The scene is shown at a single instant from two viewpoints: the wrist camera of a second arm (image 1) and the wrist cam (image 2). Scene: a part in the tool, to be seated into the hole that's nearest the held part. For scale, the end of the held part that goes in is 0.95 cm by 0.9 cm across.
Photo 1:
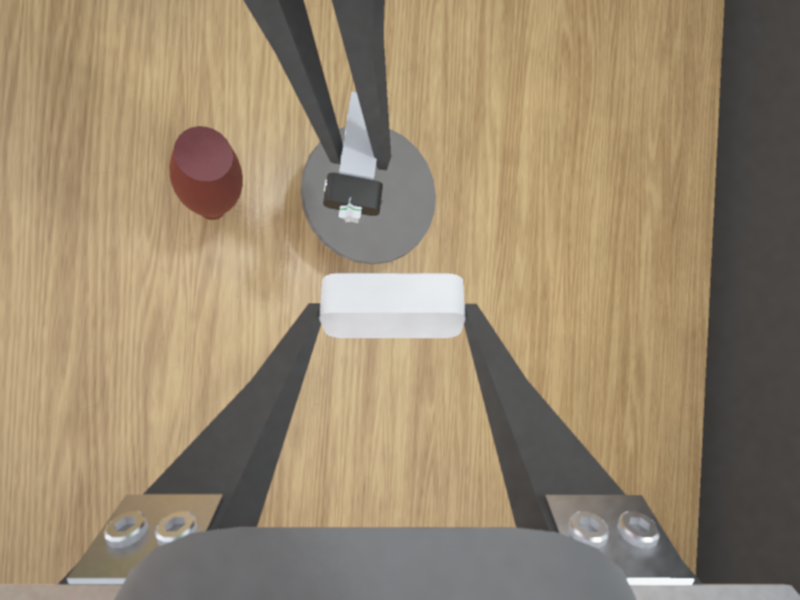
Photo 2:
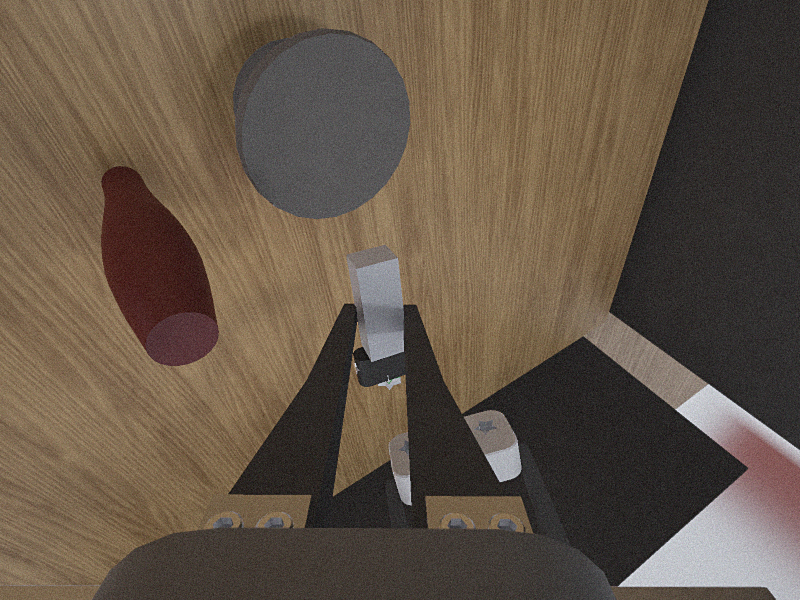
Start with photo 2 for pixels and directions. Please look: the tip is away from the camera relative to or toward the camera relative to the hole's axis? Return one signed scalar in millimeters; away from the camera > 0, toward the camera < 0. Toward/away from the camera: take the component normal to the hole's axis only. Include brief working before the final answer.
Photo 2: tip at (389,382), hole at (410,447)
Photo 1: tip at (350,219), hole at (349,291)
Let g be the gap along the axis, d the offset away from photo 2's camera, and s the offset to the right in photo 2
s ≈ -1.3 mm
In photo 2 it looks 26.9 mm out along the axis: 0.77 g + 0.64 d = 26.9
In photo 1 it looks 31.8 mm out along the axis: 0.91 g - 0.41 d + 0.04 s = 31.8
Solving: g = 35.0 mm, d = -0.1 mm
=> -0.1

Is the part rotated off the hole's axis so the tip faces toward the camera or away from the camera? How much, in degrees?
away, 10°
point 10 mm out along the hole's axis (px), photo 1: (350,270)
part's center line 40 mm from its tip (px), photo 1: (361,138)
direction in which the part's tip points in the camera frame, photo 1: [-0.10, 0.97, -0.24]
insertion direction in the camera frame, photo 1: [0.00, 0.92, -0.40]
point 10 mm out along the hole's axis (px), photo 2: (405,429)
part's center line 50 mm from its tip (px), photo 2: (374,277)
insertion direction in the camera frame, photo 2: [0.22, 0.90, 0.38]
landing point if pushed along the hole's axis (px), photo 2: (407,448)
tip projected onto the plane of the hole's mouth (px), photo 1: (346,291)

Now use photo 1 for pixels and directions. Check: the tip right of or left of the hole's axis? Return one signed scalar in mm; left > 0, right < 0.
+1.3

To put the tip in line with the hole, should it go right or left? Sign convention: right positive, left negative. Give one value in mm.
+1.3
